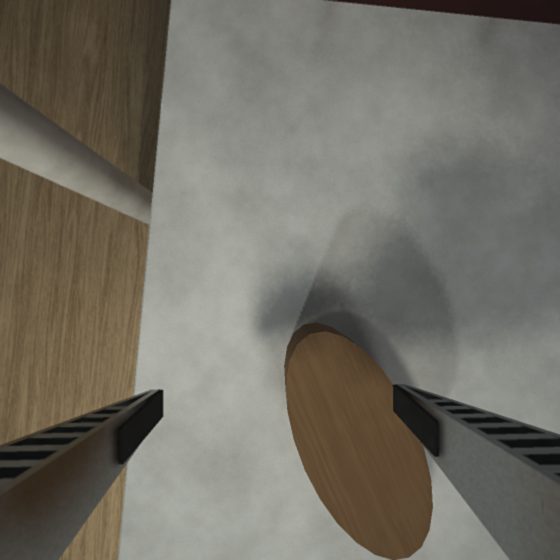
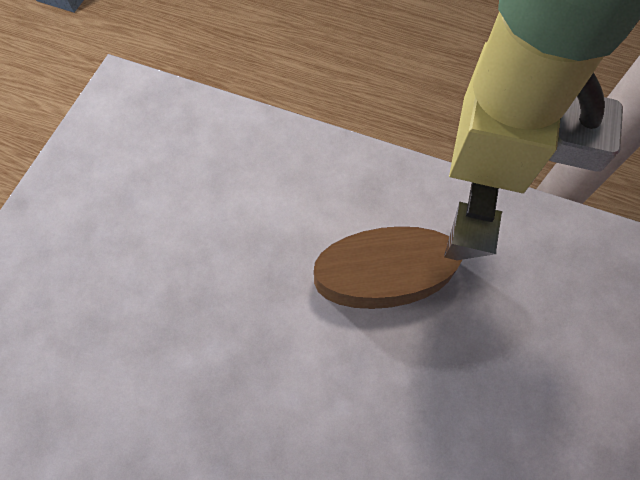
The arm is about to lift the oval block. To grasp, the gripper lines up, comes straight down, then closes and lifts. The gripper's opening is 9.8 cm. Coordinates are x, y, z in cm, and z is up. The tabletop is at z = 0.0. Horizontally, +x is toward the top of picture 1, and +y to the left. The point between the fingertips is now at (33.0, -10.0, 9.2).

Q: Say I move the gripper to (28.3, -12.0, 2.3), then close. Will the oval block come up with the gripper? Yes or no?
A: No
